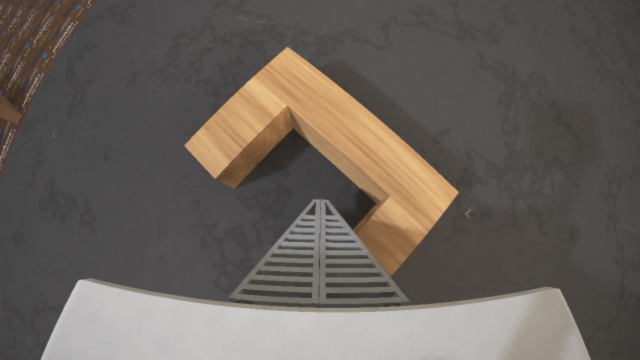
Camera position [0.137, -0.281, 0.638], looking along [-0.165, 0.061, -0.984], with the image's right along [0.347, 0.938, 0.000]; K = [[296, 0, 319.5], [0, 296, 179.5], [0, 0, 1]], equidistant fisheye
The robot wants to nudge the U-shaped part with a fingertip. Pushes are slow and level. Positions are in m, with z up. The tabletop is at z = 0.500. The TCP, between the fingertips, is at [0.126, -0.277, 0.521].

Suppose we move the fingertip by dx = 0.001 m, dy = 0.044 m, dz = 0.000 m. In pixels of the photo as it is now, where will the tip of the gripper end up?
[418, 169]

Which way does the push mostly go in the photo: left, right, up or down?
right

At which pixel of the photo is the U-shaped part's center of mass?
[329, 164]

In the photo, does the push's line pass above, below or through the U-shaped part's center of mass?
Below it

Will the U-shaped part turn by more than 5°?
Yes.

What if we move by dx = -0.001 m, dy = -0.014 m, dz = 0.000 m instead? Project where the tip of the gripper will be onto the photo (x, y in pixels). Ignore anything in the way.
[285, 214]
